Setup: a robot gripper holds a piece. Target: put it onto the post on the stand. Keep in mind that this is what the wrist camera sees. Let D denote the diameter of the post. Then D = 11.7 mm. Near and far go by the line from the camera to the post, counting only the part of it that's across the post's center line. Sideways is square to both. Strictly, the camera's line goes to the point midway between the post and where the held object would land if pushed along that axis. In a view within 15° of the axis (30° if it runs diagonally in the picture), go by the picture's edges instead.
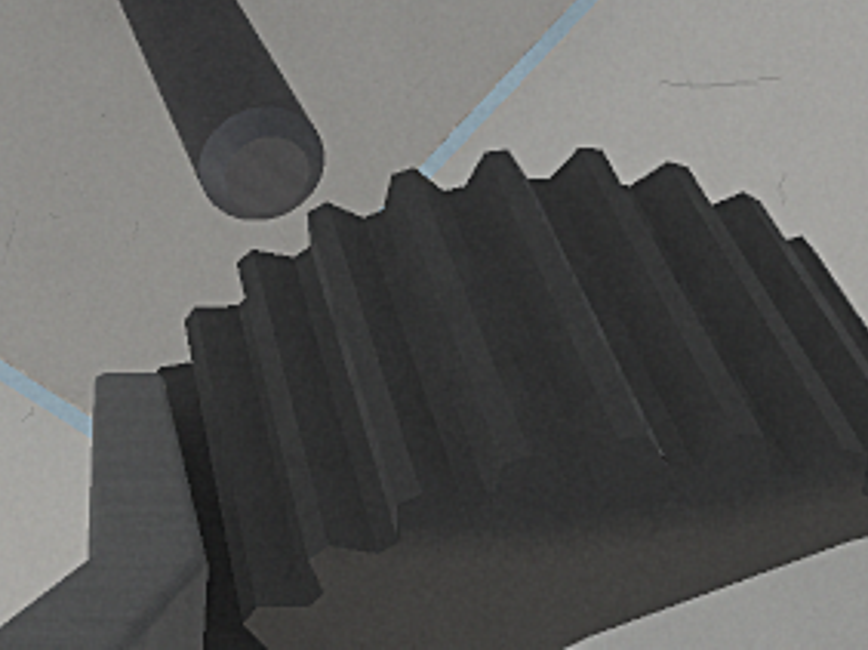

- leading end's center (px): (492, 429)
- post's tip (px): (267, 174)
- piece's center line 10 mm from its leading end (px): (539, 551)
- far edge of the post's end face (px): (285, 206)
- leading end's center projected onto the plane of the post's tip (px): (311, 130)
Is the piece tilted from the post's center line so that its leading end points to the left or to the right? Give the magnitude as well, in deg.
8° right
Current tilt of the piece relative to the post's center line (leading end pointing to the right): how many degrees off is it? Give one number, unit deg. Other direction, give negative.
+8
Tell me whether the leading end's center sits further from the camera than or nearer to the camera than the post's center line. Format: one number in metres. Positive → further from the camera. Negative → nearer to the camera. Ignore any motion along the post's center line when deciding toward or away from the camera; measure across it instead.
-0.0018
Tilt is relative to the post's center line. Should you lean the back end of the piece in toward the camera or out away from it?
toward
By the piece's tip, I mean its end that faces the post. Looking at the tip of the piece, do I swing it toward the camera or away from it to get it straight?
Away
